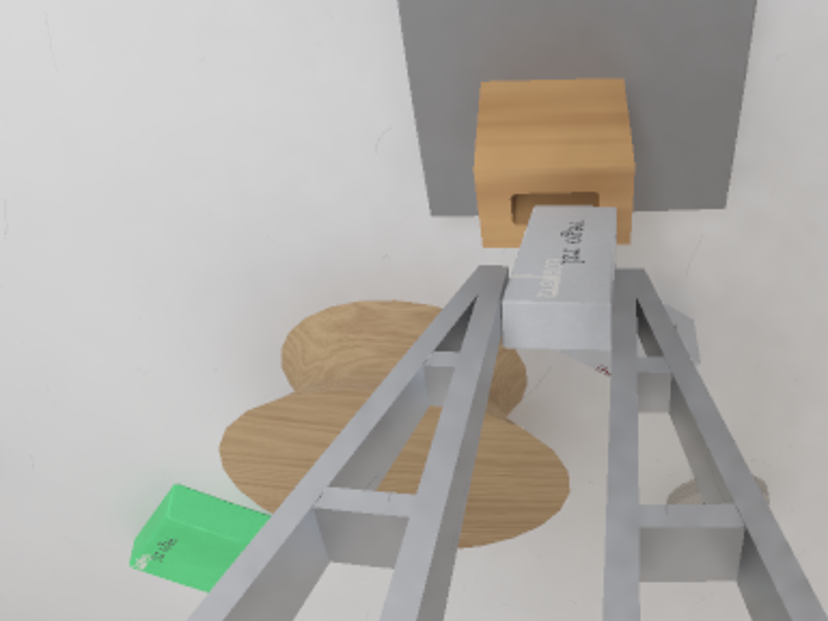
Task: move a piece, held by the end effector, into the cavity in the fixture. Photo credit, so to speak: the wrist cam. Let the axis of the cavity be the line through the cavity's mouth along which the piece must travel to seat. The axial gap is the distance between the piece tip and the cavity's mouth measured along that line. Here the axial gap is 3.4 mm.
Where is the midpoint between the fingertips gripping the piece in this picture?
[561, 281]
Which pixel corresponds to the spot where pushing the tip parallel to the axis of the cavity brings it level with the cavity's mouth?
[574, 210]
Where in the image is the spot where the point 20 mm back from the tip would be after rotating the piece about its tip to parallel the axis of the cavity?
[579, 318]
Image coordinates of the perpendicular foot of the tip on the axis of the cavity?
[555, 223]
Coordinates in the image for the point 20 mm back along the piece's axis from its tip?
[567, 268]
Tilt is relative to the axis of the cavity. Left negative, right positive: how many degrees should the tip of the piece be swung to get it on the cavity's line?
-5°
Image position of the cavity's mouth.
[555, 209]
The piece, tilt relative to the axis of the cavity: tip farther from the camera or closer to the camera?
farther
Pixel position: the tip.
[575, 224]
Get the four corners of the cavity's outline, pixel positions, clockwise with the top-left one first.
[509, 194], [600, 191], [599, 223], [512, 225]
